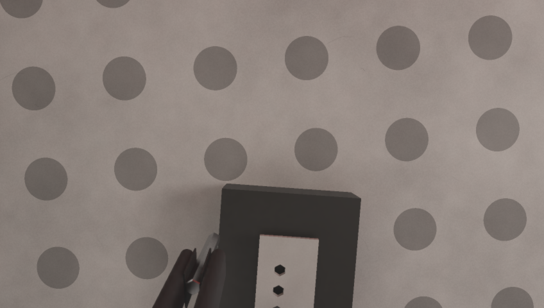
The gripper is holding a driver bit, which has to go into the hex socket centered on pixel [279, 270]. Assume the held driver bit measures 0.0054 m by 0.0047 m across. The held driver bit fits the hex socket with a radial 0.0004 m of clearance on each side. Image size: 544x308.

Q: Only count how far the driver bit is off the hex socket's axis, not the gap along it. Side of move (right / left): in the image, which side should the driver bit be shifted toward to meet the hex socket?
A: Right
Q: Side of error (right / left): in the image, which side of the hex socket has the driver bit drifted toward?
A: Left
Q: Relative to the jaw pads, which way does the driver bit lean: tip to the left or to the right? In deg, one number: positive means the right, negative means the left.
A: 0
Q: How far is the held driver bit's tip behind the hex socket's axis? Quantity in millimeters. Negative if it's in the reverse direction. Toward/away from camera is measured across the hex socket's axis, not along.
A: -19.1
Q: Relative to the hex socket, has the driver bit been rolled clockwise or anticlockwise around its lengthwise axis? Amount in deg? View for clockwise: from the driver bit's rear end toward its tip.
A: anticlockwise, 4°
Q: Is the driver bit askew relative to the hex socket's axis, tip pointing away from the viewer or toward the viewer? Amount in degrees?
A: toward, 4°
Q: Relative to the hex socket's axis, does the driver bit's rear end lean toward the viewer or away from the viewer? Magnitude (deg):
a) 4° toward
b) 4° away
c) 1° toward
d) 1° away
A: b
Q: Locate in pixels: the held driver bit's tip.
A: (214, 238)
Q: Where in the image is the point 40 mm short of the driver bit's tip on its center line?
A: (194, 283)
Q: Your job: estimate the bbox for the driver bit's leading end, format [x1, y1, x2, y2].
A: [209, 232, 219, 243]
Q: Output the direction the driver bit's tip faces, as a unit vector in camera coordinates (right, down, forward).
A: [0.01, -0.11, 0.99]
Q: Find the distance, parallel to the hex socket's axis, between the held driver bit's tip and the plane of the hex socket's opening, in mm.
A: 23.6 mm
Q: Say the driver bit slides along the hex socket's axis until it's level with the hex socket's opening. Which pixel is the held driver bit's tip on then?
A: (221, 224)
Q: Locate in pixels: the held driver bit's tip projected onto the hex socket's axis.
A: (282, 291)
